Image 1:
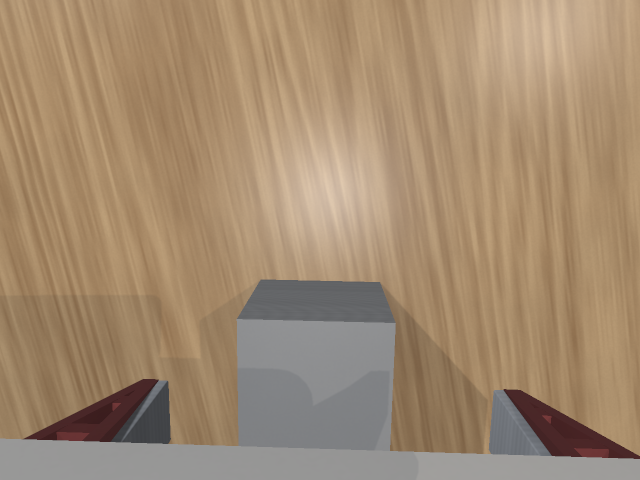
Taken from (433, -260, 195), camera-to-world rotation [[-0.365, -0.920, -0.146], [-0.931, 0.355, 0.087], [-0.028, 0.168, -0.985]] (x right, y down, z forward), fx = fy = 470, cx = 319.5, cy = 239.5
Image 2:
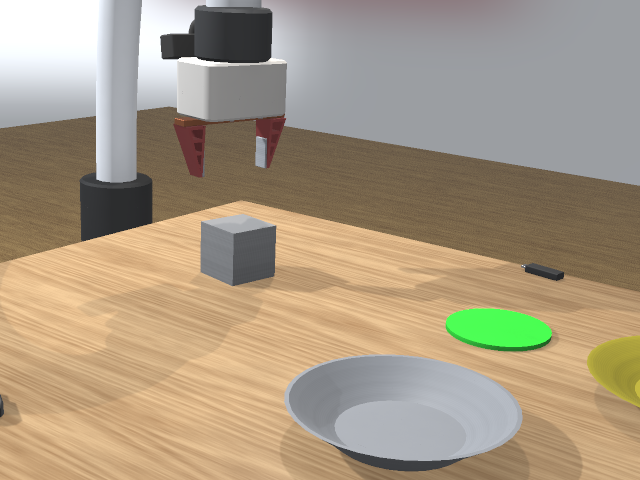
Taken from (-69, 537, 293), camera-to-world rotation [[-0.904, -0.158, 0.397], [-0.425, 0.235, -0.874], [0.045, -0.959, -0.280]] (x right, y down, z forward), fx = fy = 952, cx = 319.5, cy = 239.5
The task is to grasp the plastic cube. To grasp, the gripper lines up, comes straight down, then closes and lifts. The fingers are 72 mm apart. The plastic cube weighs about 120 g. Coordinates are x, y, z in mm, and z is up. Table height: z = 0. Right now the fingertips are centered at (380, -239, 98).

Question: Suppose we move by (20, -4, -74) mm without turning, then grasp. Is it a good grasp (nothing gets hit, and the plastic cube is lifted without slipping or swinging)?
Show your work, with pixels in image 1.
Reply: Open fingertips: (225, 255) and (418, 260)
Their height above the table: 23 mm
Way in: clear.
Between the pads: nothing. They close 8 mm to the side of it.
Answer: No

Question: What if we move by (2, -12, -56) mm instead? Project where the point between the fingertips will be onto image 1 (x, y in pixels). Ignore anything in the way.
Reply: (360, 309)

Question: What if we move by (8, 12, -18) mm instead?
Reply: (274, 366)
